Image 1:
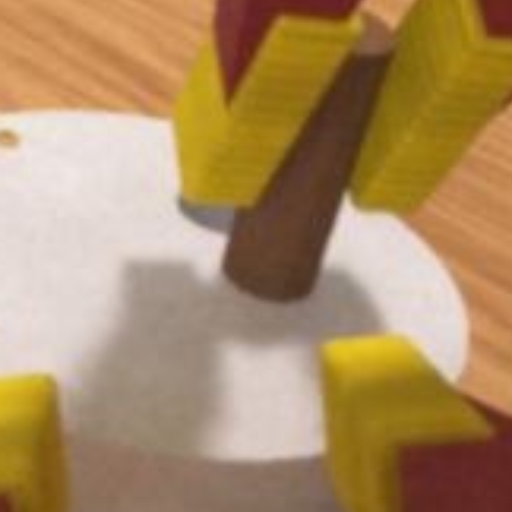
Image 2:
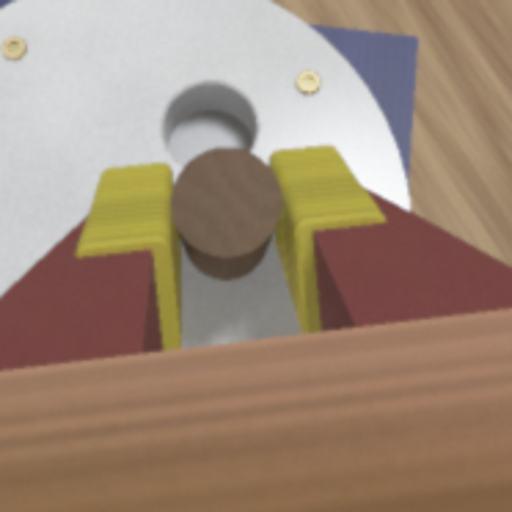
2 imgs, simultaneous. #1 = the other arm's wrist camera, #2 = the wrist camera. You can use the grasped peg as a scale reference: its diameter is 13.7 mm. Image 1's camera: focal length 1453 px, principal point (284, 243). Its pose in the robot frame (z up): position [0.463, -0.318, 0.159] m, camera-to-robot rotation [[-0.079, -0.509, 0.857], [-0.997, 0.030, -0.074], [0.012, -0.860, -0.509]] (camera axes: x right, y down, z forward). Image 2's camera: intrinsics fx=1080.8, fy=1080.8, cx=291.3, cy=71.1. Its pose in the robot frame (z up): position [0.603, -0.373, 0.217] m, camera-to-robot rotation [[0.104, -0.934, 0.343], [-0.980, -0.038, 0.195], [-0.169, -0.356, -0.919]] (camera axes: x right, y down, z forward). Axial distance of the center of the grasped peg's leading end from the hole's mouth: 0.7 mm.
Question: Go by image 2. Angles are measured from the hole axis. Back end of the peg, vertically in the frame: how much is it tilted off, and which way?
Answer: 5°, down
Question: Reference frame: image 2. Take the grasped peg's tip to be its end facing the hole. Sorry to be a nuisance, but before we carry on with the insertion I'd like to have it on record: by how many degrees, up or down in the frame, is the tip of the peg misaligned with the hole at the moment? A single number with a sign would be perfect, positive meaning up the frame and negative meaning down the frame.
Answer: +5°
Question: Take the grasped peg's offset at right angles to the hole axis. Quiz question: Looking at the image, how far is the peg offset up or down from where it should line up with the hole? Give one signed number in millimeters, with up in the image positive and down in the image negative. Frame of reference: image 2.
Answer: -18.4 mm
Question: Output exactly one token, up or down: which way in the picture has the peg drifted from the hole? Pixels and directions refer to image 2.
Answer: down
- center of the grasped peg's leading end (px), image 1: (268, 272)
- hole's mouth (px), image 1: (227, 208)
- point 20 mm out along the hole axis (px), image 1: (256, 90)
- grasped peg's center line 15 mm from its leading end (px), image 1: (295, 185)
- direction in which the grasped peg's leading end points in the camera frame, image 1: [-0.25, 0.80, 0.55]
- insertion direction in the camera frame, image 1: [-0.23, 0.85, 0.48]
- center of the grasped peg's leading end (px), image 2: (226, 236)
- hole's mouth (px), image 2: (210, 126)
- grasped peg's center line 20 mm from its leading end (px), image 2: (226, 220)
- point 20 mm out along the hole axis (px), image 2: (207, 87)
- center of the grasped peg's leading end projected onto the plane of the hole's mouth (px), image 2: (226, 237)
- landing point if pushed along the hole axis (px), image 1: (266, 276)
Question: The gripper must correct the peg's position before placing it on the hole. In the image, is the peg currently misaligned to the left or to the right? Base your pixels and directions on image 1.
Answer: To the right
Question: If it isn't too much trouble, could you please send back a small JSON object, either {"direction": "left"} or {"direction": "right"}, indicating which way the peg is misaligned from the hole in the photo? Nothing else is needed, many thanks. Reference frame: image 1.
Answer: {"direction": "right"}
